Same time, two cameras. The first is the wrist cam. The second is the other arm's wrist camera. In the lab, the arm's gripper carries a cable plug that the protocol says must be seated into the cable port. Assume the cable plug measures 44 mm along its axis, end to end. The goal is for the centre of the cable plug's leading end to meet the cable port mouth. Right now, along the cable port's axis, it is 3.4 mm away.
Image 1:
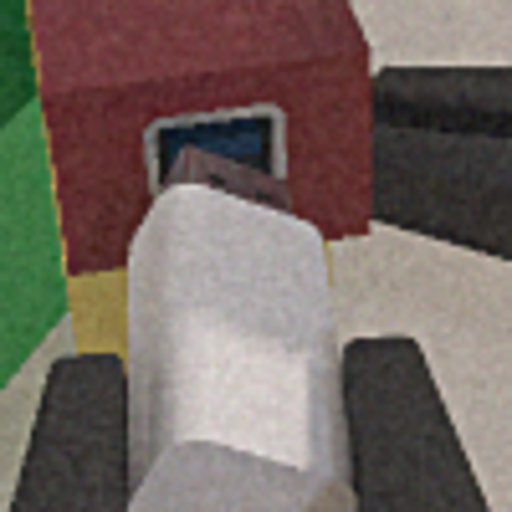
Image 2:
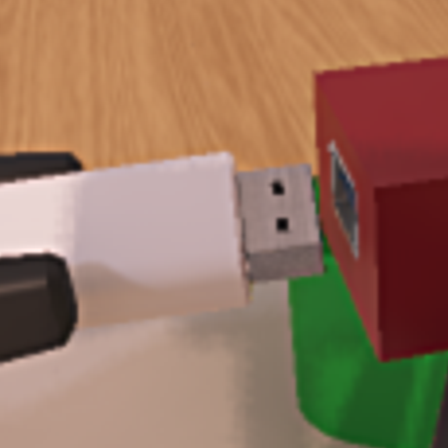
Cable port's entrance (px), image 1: (215, 153)
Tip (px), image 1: (221, 189)
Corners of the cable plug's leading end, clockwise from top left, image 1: (184, 142), (290, 180), (257, 234), (153, 198)
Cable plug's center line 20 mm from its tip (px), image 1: (229, 316)
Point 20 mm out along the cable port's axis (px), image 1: (246, 266)
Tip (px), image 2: (317, 218)
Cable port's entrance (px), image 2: (344, 198)
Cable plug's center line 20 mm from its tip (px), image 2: (158, 239)
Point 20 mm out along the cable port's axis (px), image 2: (183, 222)
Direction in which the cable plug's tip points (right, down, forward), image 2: [0.99, -0.13, 0.10]
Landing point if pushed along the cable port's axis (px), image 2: (344, 214)
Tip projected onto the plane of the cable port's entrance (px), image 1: (217, 171)
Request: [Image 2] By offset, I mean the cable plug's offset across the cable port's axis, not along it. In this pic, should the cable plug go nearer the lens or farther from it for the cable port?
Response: Nearer
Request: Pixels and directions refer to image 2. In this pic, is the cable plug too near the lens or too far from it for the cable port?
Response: Too far
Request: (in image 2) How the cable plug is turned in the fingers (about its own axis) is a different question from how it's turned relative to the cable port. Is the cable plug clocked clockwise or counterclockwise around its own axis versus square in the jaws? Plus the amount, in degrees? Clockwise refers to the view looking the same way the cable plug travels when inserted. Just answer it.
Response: 28° clockwise
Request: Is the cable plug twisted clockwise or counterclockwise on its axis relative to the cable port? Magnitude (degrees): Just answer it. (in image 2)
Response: 28° clockwise
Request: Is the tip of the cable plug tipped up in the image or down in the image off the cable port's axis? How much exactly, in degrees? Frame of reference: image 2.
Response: 1° down
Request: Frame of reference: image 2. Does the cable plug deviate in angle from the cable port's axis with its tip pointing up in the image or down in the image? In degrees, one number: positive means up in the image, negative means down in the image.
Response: -1
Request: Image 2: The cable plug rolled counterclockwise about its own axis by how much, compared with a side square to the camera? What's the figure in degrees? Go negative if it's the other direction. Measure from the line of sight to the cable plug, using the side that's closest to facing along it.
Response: 32
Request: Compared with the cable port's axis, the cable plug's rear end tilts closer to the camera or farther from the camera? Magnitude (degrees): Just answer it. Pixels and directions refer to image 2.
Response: 7° farther
